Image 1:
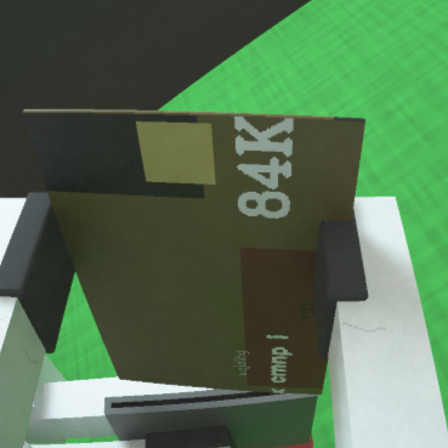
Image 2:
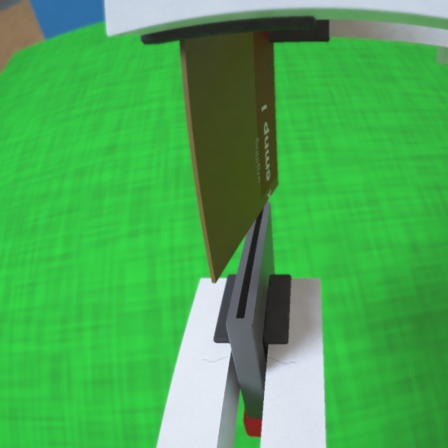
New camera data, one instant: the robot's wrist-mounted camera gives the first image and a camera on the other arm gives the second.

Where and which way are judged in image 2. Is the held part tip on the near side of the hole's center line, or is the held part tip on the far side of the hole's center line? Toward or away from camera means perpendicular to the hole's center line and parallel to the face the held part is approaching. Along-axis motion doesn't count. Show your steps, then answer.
Image 2: leading end at (252, 222), hole at (253, 247)
Image 1: leading end at (218, 388), hole at (209, 398)
Let g be the gap along the axis, d the offset away from image 2's camera, and s the offset to the right in image 2
s ≈ 0.5 mm
In image 2 it looks 6.5 mm out along the axis: 0.86 g + 0.51 d = 6.5
In image 1 it looks 2.8 mm across the axis (right is positive): 1.0 d + 0.07 s = 2.8
Solving: g = 5.9 mm, d = 2.8 mm
Answer: far side
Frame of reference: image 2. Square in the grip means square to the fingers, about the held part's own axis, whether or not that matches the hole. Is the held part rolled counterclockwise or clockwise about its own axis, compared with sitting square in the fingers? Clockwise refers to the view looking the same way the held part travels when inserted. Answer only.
clockwise
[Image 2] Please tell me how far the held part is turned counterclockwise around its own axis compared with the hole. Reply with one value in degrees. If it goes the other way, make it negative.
-11
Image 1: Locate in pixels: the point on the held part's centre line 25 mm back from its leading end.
(211, 337)
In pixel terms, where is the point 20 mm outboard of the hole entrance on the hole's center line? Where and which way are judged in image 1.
(203, 362)
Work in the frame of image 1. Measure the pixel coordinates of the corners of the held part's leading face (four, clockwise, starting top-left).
(124, 377), (316, 391), (316, 394), (124, 380)
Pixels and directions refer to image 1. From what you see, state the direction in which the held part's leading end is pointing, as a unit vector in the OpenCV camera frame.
[0.00, 0.74, 0.67]
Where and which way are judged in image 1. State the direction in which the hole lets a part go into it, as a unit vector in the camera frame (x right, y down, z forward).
[0.00, 0.74, 0.67]
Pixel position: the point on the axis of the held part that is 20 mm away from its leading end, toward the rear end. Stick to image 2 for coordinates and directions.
(246, 148)
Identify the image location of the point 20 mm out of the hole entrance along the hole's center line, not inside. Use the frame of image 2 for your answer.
(246, 175)
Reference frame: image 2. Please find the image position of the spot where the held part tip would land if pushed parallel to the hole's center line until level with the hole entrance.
(254, 242)
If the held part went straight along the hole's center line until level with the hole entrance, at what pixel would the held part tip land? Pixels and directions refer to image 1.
(220, 397)
